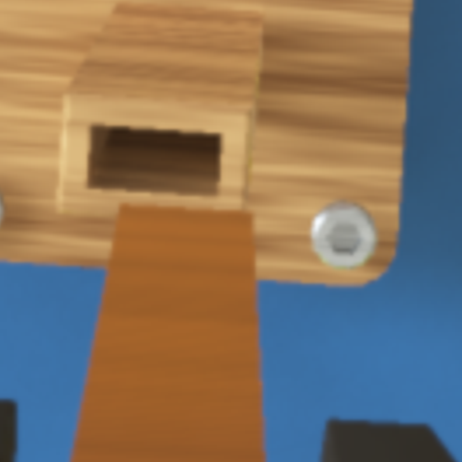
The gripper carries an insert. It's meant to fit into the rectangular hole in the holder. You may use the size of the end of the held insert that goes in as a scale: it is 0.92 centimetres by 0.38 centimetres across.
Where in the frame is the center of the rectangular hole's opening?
(154, 161)
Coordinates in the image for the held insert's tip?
(184, 234)
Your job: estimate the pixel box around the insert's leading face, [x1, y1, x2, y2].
[116, 203, 252, 266]
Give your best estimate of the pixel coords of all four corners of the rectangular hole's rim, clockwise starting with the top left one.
(90, 124), (222, 133), (218, 198), (85, 188)
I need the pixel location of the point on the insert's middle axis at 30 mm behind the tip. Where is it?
(171, 427)
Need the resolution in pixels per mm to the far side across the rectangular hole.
12.7
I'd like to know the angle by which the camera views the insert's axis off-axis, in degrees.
18°
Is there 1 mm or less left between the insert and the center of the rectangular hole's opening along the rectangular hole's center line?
No
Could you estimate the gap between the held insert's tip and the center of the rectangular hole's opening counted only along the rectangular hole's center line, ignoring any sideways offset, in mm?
16.6 mm
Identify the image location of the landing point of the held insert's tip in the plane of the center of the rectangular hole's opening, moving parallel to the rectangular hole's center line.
(198, 167)
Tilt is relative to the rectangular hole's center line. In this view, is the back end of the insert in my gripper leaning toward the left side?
No
